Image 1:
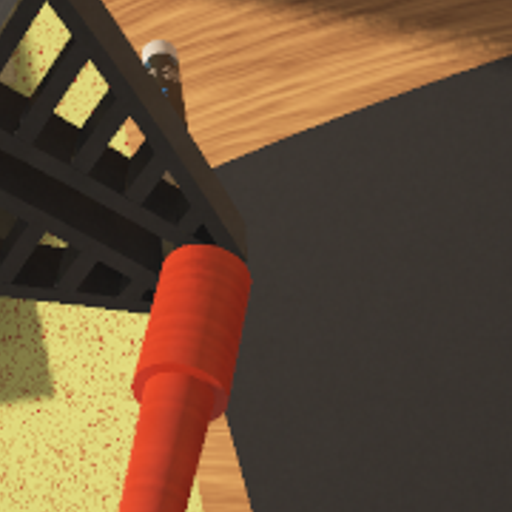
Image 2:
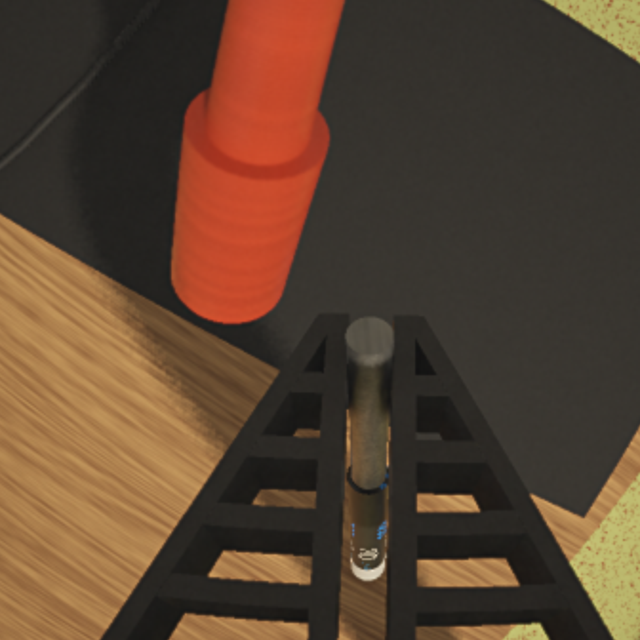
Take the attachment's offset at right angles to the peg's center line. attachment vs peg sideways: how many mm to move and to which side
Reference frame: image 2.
16.8 mm, right
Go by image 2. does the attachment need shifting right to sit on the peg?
yes
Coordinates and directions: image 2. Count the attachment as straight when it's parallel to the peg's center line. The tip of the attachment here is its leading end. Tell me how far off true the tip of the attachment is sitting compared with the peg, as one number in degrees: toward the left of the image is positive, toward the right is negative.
15°
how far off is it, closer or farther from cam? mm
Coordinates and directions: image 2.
closer, 5.6 mm
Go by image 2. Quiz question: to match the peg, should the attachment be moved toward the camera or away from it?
Away from it
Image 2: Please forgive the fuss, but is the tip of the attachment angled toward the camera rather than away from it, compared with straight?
No
